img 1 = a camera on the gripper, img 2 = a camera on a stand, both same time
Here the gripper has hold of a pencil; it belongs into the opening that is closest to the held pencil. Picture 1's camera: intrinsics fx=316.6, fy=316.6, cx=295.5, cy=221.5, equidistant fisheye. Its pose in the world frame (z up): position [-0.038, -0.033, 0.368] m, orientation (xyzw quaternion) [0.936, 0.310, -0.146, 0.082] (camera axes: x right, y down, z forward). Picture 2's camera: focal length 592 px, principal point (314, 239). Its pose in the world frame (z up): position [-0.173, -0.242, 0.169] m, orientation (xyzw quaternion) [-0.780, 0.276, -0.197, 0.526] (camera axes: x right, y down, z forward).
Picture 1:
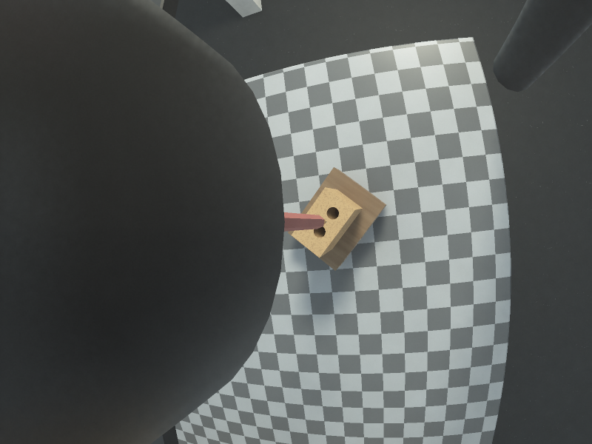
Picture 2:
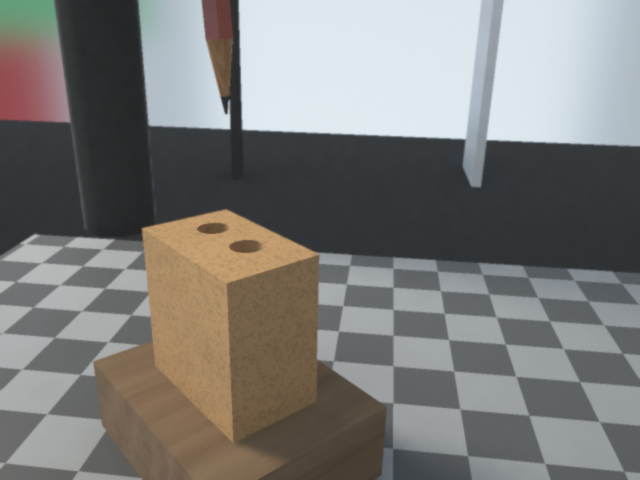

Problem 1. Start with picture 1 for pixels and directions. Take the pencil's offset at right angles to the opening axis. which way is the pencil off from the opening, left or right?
right
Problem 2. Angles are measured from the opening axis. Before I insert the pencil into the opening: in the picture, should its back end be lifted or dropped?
Dropped
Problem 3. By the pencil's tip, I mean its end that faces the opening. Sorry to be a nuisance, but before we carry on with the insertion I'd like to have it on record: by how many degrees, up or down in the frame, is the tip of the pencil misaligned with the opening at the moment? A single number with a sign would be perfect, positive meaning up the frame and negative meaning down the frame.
-4°
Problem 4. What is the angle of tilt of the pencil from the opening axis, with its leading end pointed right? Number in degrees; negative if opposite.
0
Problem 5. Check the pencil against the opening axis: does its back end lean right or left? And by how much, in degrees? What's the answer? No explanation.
0°
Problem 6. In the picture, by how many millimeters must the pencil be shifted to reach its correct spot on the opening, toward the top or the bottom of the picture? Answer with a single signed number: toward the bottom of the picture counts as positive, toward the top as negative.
-5.1 mm
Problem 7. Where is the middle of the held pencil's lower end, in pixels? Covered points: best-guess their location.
(325, 222)
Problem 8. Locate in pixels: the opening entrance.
(332, 213)
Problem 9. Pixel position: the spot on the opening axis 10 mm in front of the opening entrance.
(330, 213)
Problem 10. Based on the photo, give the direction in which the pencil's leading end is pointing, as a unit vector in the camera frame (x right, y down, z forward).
[0.32, 0.00, 0.95]
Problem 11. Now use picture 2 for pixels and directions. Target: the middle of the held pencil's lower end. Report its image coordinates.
(226, 114)
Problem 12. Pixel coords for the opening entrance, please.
(213, 228)
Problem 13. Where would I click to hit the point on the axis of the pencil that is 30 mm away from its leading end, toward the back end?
(216, 13)
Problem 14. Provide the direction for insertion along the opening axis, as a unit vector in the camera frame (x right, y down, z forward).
[-0.02, 0.93, 0.37]
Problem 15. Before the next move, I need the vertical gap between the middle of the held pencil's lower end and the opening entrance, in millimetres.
38.1 mm
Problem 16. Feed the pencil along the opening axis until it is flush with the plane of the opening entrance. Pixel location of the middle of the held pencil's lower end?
(230, 226)
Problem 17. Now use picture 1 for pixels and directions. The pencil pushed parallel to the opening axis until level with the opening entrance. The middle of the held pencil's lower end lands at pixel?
(336, 219)
